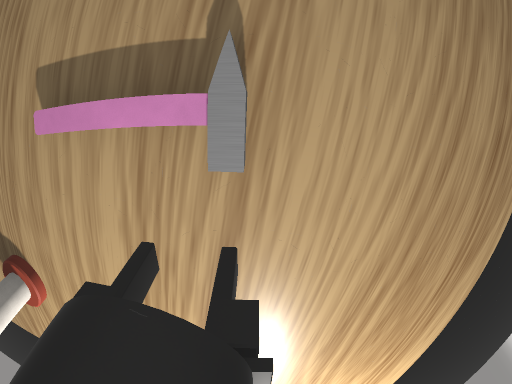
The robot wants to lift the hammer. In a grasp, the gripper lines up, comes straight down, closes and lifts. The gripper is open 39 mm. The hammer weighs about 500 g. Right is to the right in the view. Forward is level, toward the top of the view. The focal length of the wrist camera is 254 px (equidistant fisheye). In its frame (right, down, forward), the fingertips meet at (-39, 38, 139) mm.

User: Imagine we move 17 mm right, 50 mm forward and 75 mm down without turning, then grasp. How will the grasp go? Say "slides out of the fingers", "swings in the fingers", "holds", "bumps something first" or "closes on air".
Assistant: holds
